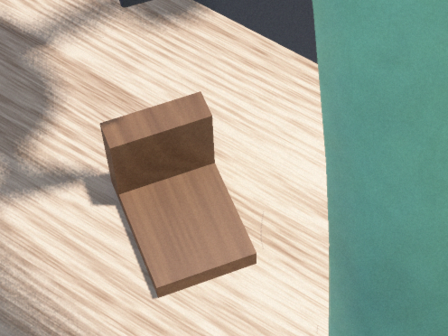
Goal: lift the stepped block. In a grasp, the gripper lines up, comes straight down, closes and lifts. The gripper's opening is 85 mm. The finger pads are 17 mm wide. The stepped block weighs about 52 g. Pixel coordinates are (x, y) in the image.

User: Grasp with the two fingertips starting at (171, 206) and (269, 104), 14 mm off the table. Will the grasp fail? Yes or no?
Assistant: Yes
